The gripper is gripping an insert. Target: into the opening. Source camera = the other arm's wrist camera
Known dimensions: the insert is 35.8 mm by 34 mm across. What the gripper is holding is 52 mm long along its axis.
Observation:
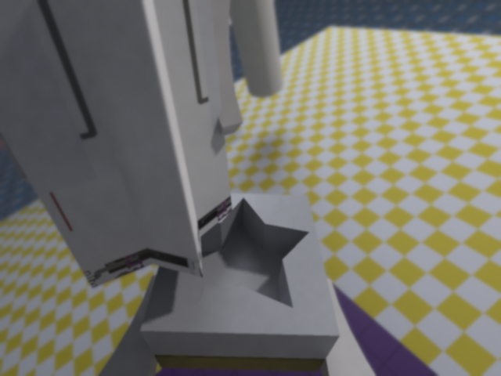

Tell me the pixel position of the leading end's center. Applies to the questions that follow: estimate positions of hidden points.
(162, 235)
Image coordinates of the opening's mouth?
(242, 247)
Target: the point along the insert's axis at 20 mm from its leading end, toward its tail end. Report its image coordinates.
(140, 164)
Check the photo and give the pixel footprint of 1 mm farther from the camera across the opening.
3.2
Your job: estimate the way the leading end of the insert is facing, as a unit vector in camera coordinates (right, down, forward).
[0.06, 0.82, 0.57]
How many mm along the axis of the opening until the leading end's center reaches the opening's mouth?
3.3 mm
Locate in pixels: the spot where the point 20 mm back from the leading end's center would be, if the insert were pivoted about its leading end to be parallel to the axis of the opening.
(144, 171)
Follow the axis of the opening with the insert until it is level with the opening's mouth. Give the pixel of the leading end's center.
(164, 243)
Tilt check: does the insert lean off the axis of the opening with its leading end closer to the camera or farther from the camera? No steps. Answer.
Closer
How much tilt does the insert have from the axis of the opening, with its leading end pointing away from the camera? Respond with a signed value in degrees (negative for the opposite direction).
-8
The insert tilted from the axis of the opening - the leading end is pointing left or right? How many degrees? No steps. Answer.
3° right
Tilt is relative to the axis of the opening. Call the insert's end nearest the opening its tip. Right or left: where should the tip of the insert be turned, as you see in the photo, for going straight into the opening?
left
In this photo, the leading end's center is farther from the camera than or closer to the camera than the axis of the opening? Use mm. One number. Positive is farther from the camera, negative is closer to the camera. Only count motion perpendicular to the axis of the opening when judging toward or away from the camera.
5.3
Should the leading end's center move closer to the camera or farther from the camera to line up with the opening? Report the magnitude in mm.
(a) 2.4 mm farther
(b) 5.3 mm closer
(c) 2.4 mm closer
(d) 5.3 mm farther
b
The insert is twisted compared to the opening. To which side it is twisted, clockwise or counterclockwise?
Counterclockwise
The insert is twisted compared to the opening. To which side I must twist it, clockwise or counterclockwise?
Clockwise
